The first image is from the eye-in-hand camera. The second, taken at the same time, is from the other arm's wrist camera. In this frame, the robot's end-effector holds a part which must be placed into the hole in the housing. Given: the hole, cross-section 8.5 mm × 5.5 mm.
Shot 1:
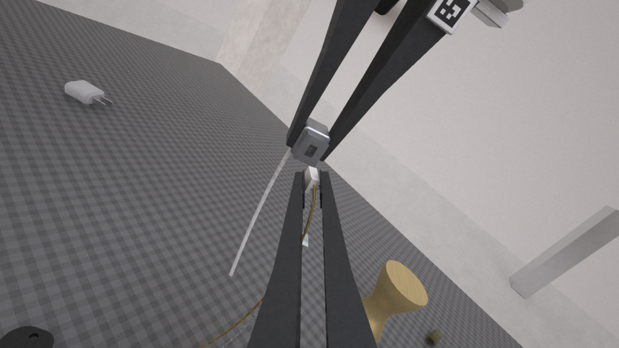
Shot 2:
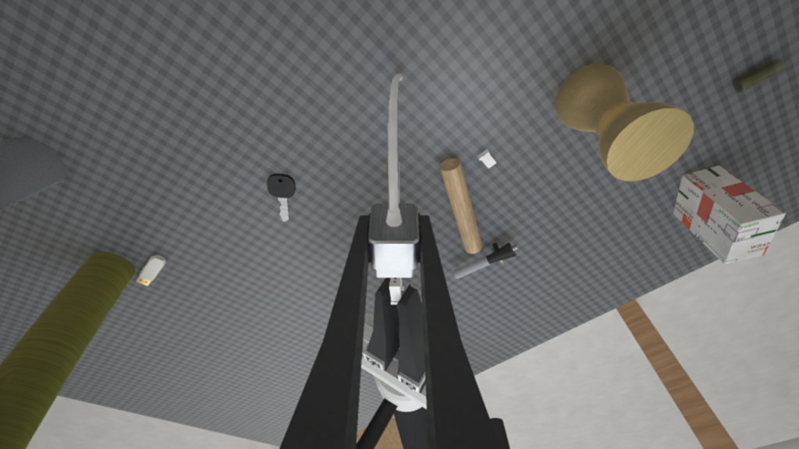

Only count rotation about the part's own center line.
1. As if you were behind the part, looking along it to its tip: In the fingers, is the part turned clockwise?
yes
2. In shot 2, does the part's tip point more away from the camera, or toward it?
toward
